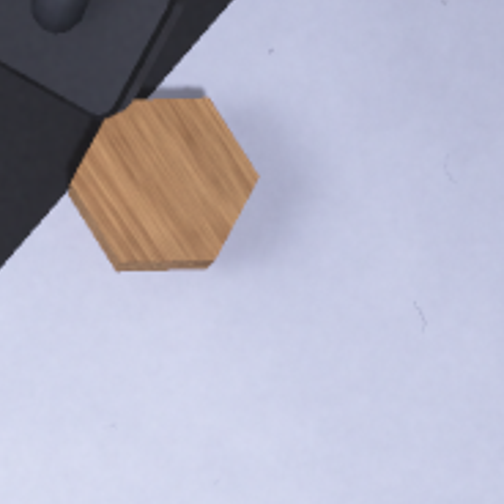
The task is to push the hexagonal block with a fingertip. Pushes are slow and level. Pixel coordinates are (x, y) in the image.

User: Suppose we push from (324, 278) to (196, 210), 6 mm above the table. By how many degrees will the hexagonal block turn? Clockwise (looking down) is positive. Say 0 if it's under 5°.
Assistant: 0
